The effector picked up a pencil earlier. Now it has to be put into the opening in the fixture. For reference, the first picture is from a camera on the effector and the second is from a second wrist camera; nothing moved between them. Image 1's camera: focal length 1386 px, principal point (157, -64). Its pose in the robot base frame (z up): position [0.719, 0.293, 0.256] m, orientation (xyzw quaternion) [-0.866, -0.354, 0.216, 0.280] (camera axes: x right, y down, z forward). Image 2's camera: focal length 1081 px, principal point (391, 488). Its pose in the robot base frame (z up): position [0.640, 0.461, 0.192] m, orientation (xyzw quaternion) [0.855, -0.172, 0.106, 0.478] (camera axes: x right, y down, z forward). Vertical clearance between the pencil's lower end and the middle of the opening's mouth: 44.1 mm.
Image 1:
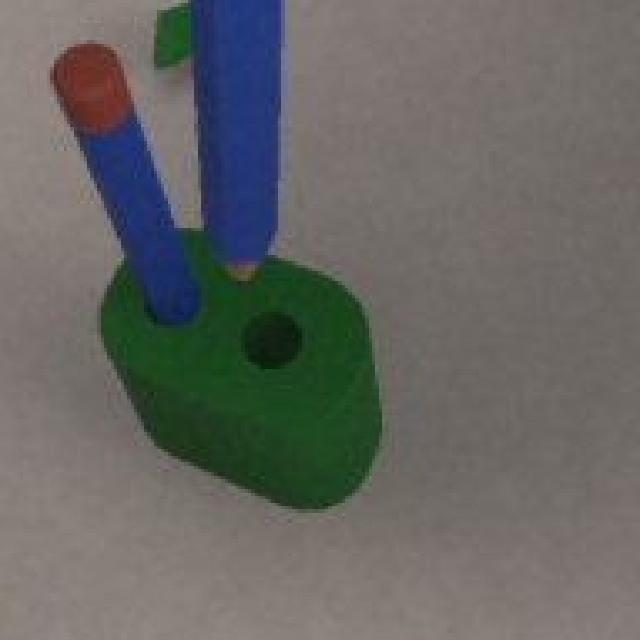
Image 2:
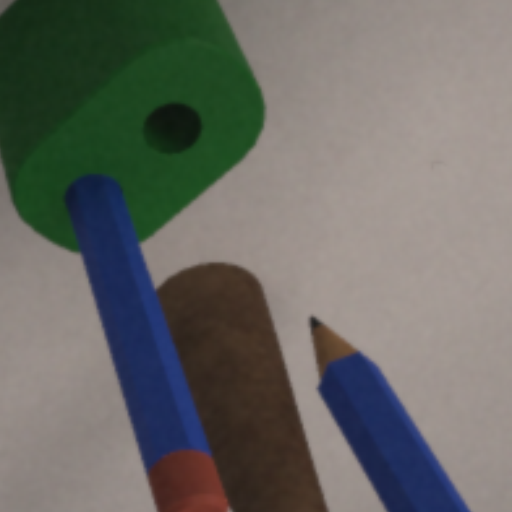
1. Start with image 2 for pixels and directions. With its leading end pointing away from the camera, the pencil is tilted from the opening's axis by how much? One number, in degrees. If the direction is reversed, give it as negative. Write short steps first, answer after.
If it were straight, the pencil would be seen about 49° from end-on
It's seen about 44° from end-on
Its rear end leans 49 - 44 = 5° closer to the camera, so its leading end points farther from the camera
So: 5
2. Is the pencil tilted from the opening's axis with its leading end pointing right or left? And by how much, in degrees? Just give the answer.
5 degrees left
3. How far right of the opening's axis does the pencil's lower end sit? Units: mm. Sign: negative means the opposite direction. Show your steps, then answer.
Leading end at (311, 318), opening at (172, 128)
Gap along the axis ≈ 44.1 mm
Pushed straight in, it lands at (233, 141)
Its miss has a component of 51.2 px right
Scale that way ≈ 5.88 px/mm
Offset = 51.2 / 5.88 = 8.7 mm
So: 8.7
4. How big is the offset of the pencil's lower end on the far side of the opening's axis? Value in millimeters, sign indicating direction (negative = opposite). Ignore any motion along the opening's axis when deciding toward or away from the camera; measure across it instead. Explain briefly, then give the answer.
Image 2: leading end at (311, 318), opening at (172, 128)
Image 1: leading end at (241, 282), opening at (271, 339)
Let g be the gap along the axis, d the offset away from image 2's camera, and s the offset to the right in image 2
s ≈ 8.7 mm
In image 2 it looks 32.2 mm out along the axis: 0.61 g + 0.79 d - 0.03 s = 32.2
In image 1 it looks 8.2 mm out along the axis: 0.42 g - 0.45 d - 0.79 s = 8.2
Solving: g = 43.7 mm, d = 7.3 mm
So: 7.3
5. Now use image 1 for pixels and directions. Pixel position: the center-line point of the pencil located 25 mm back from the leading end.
(239, 191)
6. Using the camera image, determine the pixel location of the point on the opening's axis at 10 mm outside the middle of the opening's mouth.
(264, 313)
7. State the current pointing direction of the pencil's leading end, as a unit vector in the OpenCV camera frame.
[0.05, 0.64, 0.77]
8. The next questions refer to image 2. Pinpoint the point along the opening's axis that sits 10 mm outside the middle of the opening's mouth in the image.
(187, 166)
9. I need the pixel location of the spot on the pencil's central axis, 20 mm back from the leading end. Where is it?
(363, 404)
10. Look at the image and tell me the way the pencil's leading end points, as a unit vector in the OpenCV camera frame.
[-0.41, -0.70, 0.59]
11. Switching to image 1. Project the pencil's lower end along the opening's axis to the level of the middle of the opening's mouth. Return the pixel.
(277, 406)
